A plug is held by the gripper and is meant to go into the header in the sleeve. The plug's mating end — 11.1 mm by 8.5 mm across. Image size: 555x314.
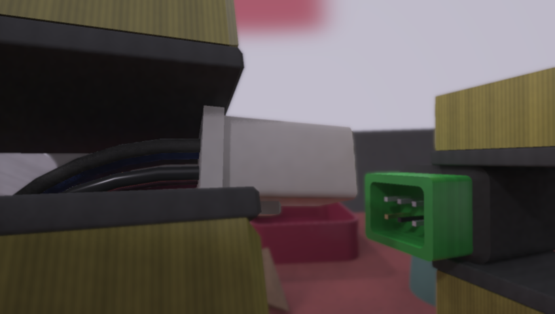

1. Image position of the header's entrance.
(394, 211)
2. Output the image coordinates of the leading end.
(333, 170)
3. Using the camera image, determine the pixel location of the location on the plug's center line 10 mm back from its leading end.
(258, 166)
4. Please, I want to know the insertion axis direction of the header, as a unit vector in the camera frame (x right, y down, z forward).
[0.94, 0.00, 0.35]
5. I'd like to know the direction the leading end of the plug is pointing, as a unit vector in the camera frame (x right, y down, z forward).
[0.96, 0.05, 0.27]
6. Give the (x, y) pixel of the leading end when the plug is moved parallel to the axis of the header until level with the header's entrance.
(415, 168)
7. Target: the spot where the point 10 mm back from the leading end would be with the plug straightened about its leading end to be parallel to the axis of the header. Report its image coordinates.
(259, 171)
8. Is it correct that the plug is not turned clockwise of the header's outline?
Yes
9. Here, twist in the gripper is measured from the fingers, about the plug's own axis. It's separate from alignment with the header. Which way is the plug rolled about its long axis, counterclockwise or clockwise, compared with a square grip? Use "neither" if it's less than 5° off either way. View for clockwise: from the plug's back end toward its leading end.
Clockwise
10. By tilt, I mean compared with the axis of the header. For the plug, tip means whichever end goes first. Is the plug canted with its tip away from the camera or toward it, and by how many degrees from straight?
Tip toward the camera, 4.2°
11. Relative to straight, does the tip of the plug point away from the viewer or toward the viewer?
toward
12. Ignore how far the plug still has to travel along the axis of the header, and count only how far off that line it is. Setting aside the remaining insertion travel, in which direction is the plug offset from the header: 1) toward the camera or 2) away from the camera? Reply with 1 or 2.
1
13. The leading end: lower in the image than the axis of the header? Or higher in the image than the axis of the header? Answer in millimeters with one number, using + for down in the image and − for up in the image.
-6.3
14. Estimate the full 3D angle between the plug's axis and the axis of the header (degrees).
5.6
